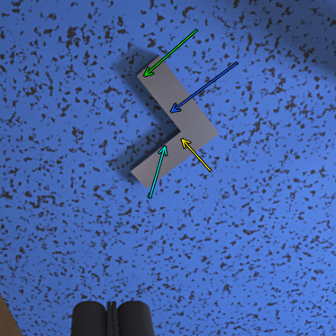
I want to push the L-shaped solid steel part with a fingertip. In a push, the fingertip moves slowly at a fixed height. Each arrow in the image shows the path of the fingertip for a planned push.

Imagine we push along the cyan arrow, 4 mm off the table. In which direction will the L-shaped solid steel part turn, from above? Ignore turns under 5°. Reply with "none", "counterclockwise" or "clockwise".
clockwise
